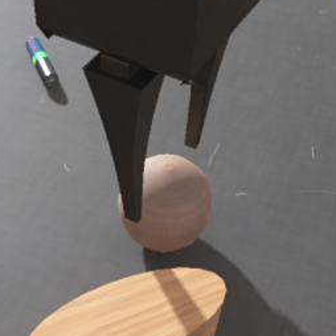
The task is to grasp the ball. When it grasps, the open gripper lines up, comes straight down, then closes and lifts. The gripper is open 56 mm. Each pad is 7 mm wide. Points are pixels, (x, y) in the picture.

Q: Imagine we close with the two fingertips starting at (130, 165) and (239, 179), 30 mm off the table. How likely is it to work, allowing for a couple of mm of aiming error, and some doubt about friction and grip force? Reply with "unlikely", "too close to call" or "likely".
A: unlikely
